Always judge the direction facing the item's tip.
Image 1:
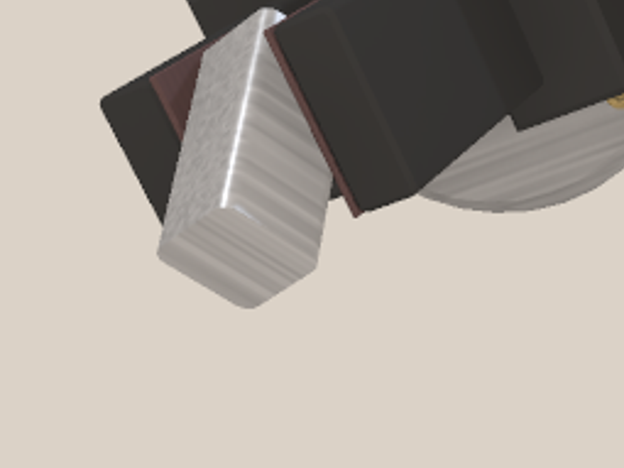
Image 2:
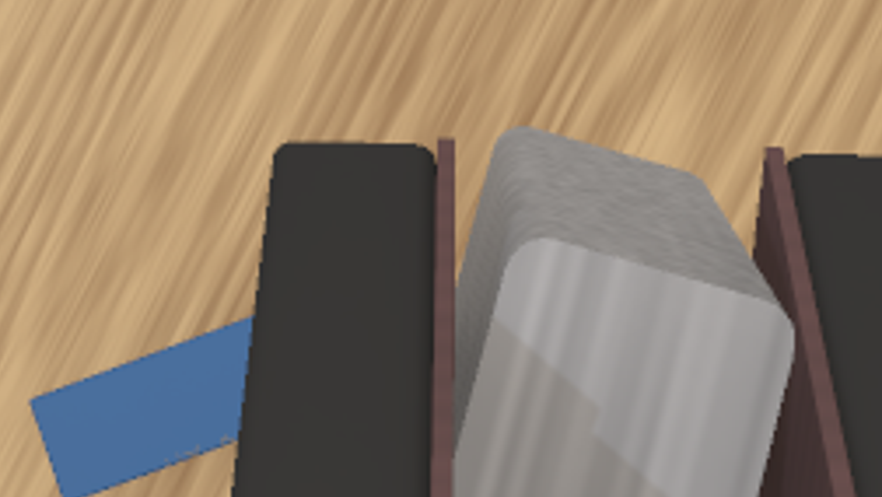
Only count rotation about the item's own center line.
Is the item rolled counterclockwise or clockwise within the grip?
Counterclockwise
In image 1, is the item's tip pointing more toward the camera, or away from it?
Toward
